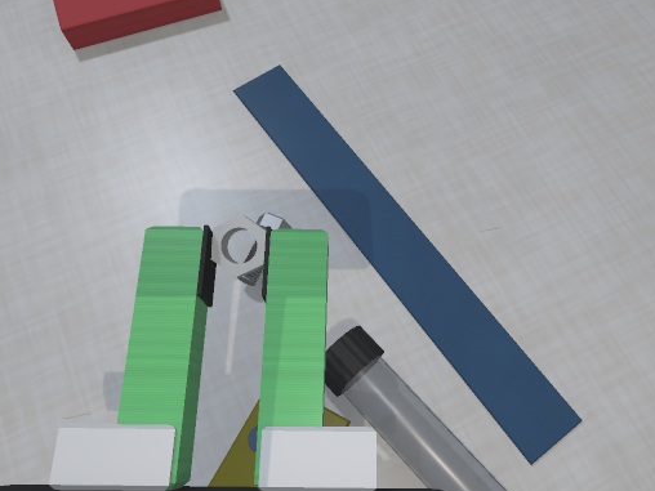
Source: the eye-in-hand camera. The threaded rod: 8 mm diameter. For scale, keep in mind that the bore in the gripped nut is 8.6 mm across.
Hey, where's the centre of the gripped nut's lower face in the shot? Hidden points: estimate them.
(244, 246)

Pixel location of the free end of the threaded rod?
(261, 438)

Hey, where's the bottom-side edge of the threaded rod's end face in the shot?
(260, 453)

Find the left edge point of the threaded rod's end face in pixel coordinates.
(248, 438)

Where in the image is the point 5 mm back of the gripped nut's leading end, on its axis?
(240, 246)

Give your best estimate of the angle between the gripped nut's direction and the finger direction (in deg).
71.7°

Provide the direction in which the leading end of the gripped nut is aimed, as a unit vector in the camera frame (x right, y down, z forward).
[0.00, 0.01, 1.00]

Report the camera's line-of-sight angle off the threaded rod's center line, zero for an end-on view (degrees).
8.4°

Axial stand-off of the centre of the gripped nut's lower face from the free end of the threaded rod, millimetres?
Hard to tell when looking along the axis: about 27 to 44 mm. A side view would help.

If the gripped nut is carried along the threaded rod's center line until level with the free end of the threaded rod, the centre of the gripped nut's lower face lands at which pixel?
(263, 290)

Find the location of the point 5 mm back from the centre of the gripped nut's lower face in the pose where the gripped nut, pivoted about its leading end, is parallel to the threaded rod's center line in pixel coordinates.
(241, 238)

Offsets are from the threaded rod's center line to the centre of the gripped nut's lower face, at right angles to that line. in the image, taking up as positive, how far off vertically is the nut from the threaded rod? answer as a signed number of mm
+43.5 mm

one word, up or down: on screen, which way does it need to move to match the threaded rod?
down

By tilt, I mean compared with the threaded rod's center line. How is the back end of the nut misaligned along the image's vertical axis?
Tilted down

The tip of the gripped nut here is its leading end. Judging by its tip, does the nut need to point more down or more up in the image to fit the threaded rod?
down

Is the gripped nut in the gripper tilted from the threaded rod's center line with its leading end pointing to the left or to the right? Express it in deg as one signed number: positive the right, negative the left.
1.4
